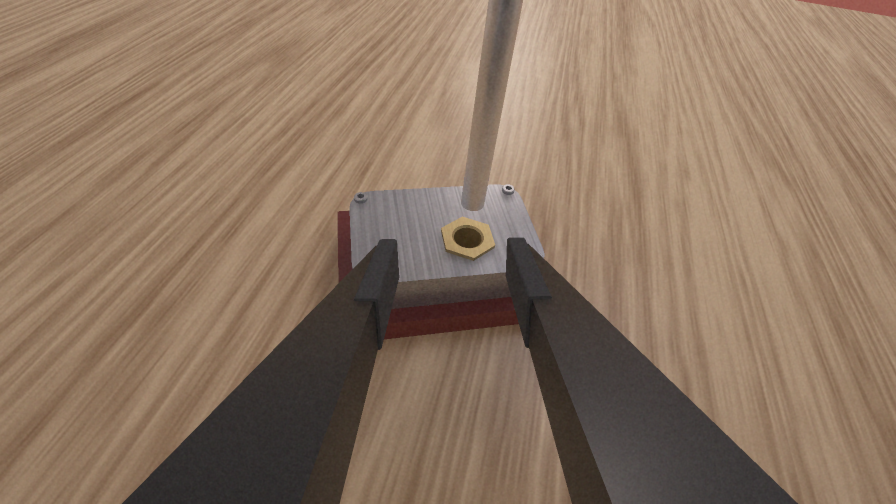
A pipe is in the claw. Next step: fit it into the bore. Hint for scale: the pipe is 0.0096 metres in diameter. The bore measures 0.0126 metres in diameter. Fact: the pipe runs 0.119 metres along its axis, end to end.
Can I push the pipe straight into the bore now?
Yes. It's lined up and straight, so guide it straight in.

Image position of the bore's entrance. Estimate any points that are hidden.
(468, 236)

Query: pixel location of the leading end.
(472, 203)

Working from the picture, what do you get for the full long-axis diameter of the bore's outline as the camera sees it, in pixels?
28 px

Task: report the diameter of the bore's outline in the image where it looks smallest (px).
20 px

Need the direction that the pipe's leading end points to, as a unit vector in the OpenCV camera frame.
[-0.08, 0.66, 0.74]

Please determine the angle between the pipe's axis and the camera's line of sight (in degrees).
49 degrees

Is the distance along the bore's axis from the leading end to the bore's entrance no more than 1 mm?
no

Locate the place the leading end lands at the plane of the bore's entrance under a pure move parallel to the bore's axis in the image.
(467, 236)
